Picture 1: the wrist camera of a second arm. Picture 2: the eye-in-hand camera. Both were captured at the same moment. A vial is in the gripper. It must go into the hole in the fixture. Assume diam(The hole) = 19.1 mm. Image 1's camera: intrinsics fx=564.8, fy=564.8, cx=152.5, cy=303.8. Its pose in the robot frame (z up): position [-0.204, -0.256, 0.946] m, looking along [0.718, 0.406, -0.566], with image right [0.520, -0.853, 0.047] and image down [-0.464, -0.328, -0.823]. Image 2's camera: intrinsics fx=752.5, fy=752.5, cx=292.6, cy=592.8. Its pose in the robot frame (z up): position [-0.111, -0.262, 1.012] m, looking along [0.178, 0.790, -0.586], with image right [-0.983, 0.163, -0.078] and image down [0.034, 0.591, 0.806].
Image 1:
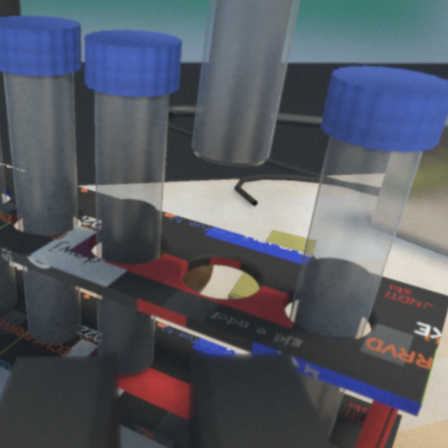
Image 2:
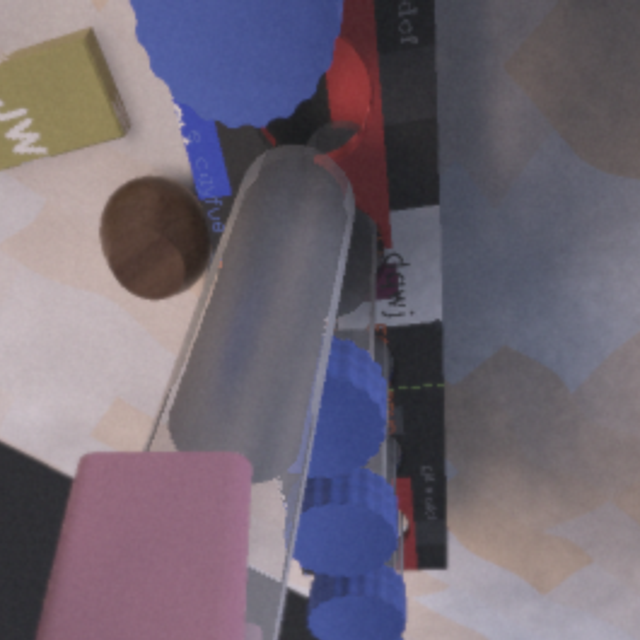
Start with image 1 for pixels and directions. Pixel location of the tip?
(229, 155)
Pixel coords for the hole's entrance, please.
(221, 274)
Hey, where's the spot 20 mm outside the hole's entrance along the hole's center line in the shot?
(231, 196)
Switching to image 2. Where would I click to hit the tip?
(297, 203)
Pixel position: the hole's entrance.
(311, 101)
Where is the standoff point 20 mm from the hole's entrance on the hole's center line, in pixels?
(302, 159)
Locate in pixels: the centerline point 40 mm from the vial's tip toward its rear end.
(248, 385)
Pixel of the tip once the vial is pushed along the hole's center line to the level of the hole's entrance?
(311, 114)
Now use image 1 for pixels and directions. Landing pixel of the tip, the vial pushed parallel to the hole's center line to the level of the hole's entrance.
(214, 271)
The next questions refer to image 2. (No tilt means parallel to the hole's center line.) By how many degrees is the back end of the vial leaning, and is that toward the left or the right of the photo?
4°, toward the left.
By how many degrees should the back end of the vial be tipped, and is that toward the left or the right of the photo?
4°, toward the right.
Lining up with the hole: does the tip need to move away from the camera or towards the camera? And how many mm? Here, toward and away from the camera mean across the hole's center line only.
Towards, 1.9 mm
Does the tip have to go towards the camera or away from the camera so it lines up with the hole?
Towards
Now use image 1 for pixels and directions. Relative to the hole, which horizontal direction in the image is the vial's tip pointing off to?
Left
